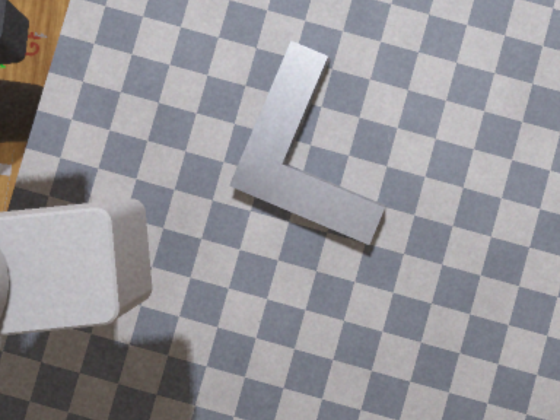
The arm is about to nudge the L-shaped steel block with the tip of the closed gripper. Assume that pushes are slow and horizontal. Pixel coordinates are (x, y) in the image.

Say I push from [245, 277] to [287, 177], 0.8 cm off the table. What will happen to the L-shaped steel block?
It slides along with almost no turn.
